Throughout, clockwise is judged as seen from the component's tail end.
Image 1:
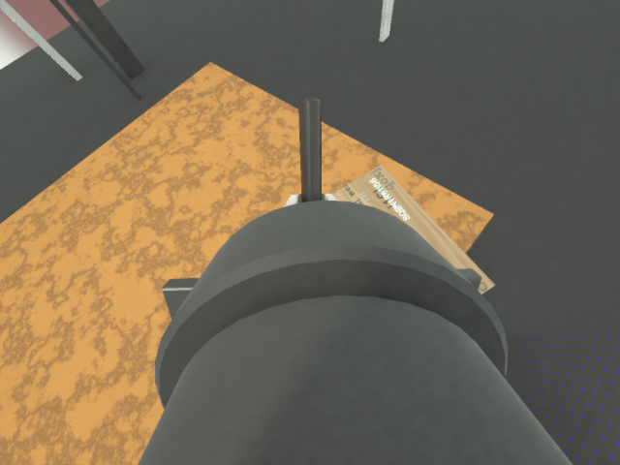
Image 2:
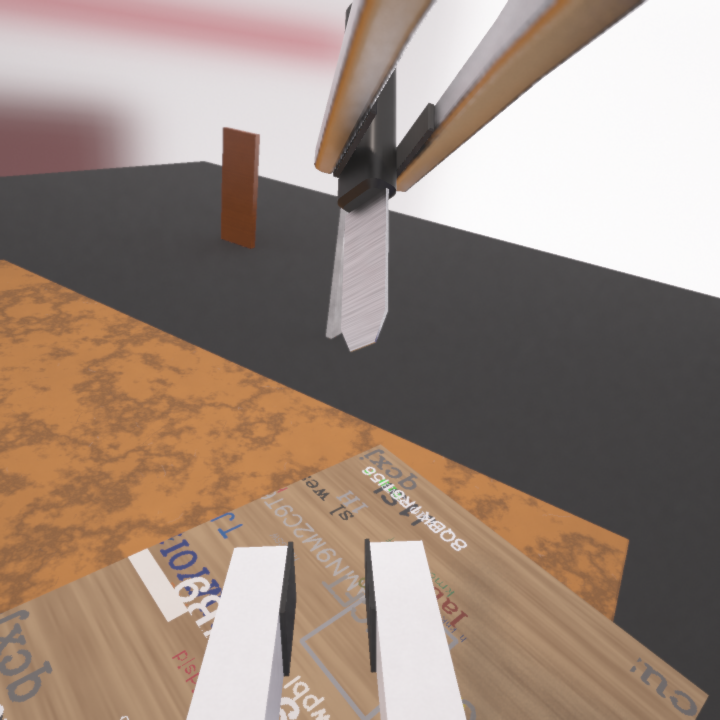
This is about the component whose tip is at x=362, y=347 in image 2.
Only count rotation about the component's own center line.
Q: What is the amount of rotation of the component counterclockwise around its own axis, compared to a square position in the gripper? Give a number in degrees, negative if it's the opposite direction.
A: 19
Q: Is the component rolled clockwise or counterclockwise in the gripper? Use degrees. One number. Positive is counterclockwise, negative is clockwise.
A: 19
